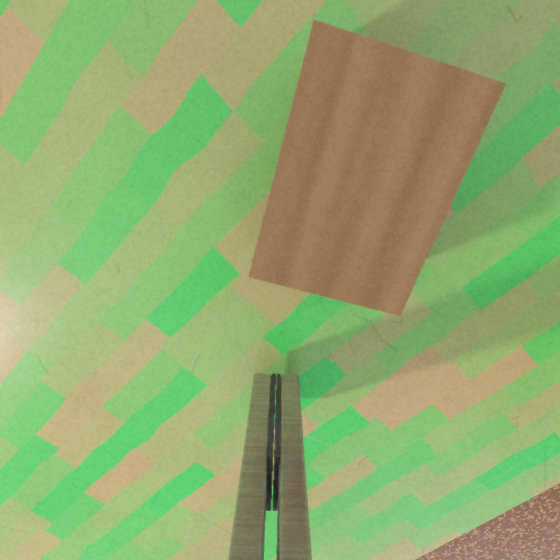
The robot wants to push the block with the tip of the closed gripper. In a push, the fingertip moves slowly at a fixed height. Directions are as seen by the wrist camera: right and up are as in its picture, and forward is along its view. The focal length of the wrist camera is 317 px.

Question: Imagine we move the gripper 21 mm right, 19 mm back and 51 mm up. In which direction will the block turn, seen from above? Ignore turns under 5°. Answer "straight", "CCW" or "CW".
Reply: CCW
